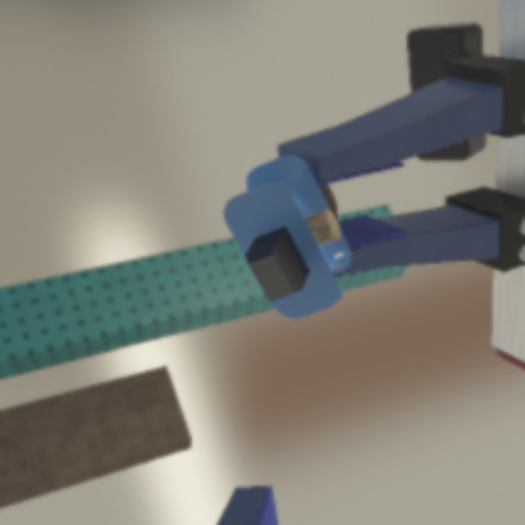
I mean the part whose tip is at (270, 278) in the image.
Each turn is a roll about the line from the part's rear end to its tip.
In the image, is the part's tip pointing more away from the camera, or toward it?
Toward
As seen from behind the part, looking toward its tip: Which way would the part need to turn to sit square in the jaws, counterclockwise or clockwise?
Counterclockwise
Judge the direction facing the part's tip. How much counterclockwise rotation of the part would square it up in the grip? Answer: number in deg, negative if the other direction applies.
-21
